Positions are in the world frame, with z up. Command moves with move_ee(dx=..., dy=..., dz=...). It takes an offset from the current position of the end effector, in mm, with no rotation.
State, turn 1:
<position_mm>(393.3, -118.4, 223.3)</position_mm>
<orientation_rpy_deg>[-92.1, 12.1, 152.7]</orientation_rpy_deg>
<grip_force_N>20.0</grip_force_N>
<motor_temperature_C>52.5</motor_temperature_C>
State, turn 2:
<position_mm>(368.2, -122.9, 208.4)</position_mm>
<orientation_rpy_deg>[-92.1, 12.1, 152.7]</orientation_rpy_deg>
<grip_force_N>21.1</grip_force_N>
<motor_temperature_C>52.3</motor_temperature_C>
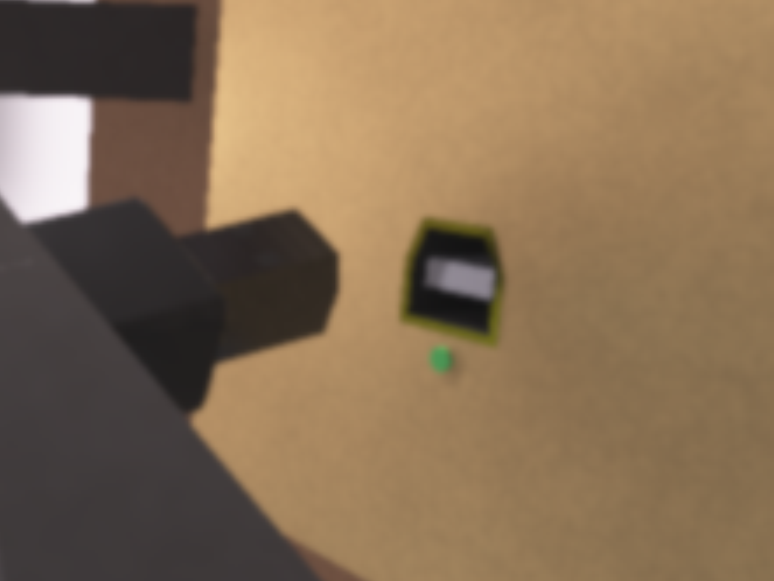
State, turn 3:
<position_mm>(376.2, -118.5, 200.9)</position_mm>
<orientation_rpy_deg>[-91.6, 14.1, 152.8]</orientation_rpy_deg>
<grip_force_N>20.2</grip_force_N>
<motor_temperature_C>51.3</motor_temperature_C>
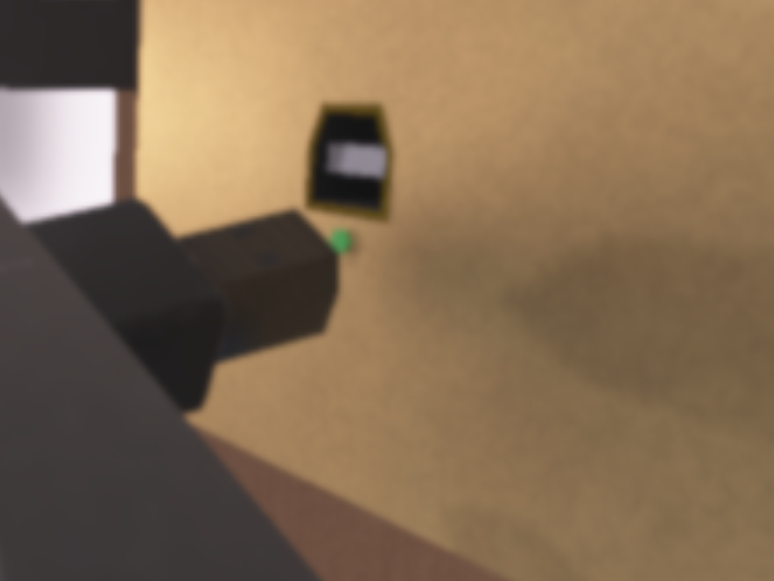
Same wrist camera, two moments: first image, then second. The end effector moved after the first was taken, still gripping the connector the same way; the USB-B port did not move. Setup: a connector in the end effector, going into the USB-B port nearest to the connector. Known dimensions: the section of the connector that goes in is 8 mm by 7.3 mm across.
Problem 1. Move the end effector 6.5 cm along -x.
move_ee(dx=-65.0, dy=0.0, dz=0.0)
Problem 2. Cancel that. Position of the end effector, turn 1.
(393.3, -118.4, 223.3)
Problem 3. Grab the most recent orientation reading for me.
[-91.6, 14.1, 152.8]
